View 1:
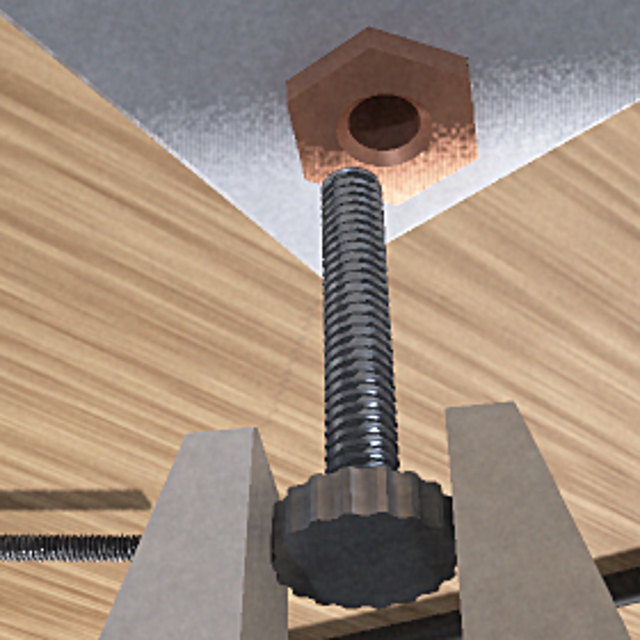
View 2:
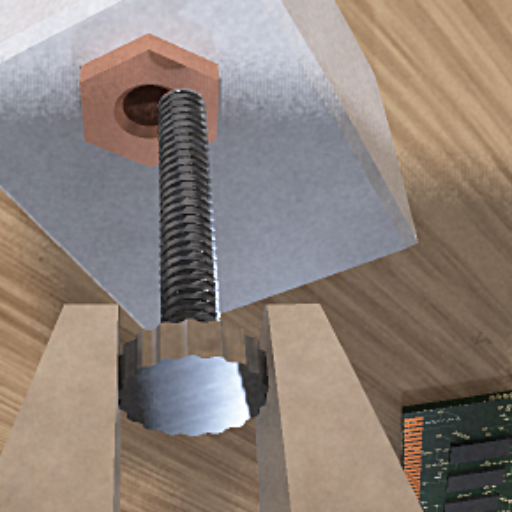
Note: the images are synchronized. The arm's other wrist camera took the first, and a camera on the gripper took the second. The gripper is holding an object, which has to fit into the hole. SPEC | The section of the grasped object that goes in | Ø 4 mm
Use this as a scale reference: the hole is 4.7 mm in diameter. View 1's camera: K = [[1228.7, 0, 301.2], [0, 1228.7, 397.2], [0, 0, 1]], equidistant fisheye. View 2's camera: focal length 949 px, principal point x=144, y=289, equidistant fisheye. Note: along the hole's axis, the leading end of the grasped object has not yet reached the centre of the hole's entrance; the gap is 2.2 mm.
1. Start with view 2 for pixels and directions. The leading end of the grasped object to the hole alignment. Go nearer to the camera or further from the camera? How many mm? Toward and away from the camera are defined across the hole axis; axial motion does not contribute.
further, 3 mm
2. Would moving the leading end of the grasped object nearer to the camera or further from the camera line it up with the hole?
further
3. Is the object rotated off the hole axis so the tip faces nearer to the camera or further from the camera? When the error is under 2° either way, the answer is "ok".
ok
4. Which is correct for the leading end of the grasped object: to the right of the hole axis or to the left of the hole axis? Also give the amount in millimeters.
right, 3 mm
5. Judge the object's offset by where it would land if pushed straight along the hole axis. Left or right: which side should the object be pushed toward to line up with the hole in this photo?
left
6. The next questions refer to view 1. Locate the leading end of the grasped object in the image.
x=351, y=187
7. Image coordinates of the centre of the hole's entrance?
x=384, y=130
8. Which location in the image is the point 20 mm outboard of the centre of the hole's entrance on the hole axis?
x=402, y=372
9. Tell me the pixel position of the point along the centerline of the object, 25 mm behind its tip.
x=364, y=519
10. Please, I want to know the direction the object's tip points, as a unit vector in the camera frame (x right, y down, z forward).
[0.00, -0.79, 0.62]
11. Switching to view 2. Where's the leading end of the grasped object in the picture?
x=181, y=105
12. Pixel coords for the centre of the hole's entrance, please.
x=150, y=111
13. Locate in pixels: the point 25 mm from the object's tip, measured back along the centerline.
x=191, y=363
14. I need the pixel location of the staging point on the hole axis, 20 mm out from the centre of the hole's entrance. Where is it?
x=151, y=298
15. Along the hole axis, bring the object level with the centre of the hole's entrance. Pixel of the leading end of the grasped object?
x=181, y=88
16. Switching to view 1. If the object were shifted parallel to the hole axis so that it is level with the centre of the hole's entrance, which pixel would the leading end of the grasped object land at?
x=350, y=165
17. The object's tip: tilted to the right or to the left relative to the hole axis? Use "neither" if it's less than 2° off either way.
neither
